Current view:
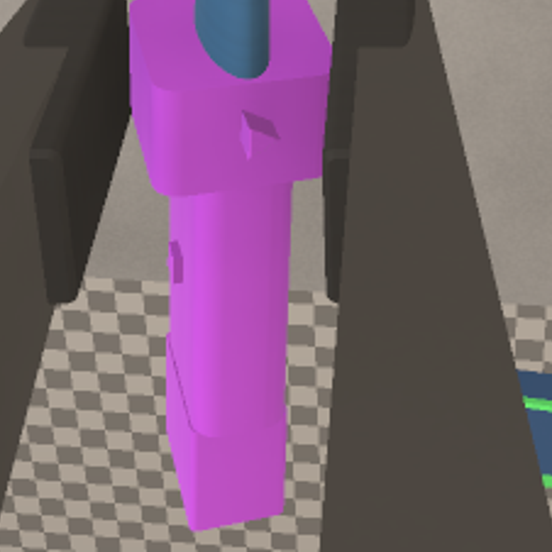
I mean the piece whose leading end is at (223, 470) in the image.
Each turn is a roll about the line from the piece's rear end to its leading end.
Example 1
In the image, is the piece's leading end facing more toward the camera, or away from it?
Away

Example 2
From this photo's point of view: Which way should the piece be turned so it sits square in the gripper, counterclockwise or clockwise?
Clockwise

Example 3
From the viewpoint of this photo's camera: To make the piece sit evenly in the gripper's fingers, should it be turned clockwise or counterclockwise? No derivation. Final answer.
Clockwise

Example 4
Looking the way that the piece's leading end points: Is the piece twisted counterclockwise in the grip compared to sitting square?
Yes
